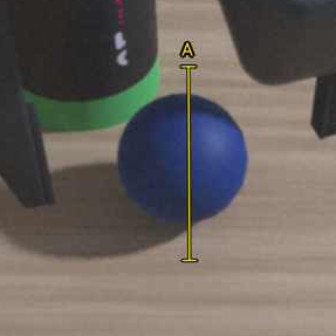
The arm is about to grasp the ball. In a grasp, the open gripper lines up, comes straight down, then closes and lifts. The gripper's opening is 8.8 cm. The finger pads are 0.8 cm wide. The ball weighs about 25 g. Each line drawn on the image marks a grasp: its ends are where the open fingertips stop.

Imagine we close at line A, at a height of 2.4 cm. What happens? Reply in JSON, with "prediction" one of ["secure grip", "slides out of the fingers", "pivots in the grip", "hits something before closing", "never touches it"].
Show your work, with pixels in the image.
Open fingertips: (188, 66) and (189, 260)
Way in: clear.
The fingers overlap it by 1.9 cm from their tips.
Width at the pads: 4.2 cm
Once gripped, the pads press on it about 10° from head-on.
Weight: about 25 g
Center of mass: (182, 159), 0.2 cm horizontally from the middle of where it's gripped
The pads can hold that.
Answer: {"prediction": "secure grip"}
